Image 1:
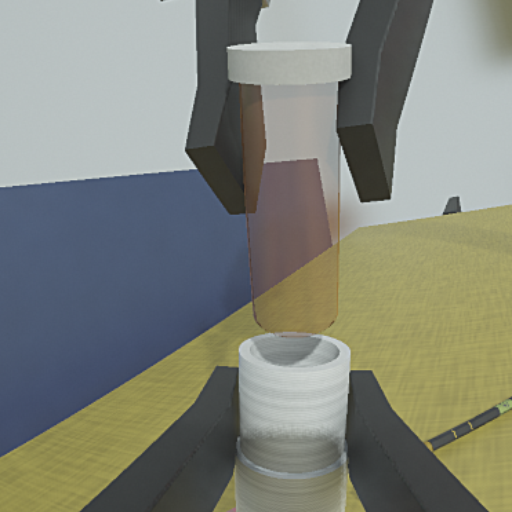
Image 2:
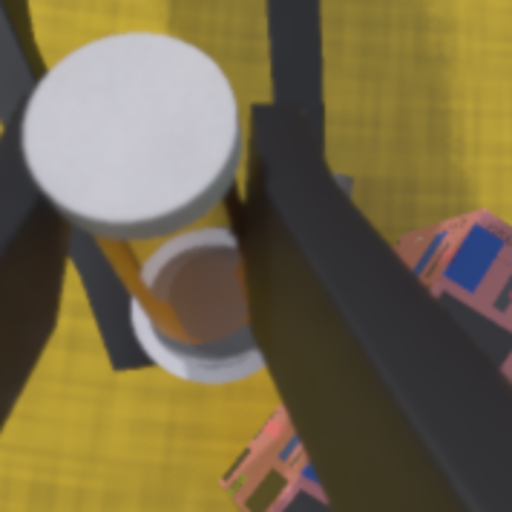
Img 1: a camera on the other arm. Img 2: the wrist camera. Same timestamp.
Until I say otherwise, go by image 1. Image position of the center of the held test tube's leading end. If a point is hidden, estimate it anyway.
(295, 315)
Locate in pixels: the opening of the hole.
(294, 349)
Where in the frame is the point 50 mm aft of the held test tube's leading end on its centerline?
(290, 86)
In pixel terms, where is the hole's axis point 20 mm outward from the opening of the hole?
(297, 267)
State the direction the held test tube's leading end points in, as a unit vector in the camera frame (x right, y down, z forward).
[0.01, 0.95, 0.32]
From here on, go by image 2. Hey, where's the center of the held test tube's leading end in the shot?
(201, 288)
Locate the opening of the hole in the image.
(212, 306)
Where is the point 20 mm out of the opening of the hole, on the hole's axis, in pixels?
(199, 310)
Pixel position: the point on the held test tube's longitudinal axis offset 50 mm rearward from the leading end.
(141, 153)
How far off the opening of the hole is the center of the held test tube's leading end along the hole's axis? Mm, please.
10 mm
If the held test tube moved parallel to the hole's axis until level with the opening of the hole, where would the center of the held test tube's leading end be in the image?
(207, 287)
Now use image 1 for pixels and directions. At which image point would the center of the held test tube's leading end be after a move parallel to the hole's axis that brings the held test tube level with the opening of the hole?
(294, 355)
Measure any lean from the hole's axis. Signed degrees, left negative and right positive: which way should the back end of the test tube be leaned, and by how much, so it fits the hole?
+3°
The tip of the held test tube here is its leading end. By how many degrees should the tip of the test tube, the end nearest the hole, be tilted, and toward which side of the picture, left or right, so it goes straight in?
3° to the left
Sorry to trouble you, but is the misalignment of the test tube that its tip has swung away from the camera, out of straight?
Yes
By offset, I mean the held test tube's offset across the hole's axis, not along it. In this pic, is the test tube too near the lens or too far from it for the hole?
Too near
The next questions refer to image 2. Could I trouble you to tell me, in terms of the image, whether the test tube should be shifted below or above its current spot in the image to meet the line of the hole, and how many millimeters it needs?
Below, 3 mm
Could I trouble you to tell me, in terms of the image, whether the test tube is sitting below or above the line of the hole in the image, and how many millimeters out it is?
Above, 3 mm
